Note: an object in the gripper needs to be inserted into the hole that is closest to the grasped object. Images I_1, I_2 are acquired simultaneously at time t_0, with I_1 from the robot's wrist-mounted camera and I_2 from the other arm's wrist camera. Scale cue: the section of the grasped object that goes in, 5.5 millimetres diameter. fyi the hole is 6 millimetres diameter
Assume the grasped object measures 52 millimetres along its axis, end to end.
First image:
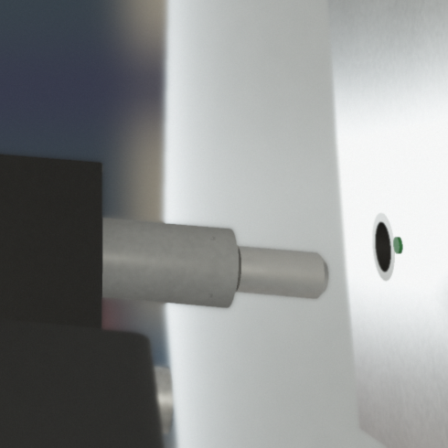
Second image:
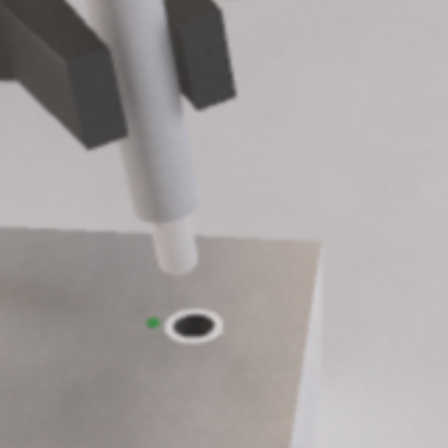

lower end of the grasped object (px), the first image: (323, 276)
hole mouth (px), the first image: (383, 246)
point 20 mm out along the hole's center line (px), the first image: (211, 246)
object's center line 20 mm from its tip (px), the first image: (151, 261)
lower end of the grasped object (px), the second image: (179, 266)
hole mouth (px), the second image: (194, 326)
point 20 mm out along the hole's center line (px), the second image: (188, 204)
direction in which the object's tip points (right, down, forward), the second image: [0.11, 0.81, 0.58]
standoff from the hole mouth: 7.6 mm
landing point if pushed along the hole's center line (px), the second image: (182, 311)
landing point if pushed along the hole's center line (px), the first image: (392, 276)

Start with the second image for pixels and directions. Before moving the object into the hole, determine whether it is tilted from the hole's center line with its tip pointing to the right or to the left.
right

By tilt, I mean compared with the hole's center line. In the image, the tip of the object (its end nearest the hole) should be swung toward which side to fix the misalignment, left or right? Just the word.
left

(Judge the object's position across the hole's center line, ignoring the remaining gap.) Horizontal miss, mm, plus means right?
-1.6 mm

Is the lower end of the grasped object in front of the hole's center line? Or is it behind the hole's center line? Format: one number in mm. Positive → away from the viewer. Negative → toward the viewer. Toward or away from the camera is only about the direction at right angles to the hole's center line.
3.8

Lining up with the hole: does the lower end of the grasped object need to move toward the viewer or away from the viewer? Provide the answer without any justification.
toward

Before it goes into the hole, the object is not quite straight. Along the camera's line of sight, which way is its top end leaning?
Toward the camera

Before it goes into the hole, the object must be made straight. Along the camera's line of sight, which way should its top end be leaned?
Away from the camera

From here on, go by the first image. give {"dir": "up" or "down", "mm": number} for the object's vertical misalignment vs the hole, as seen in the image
{"dir": "down", "mm": 3.5}
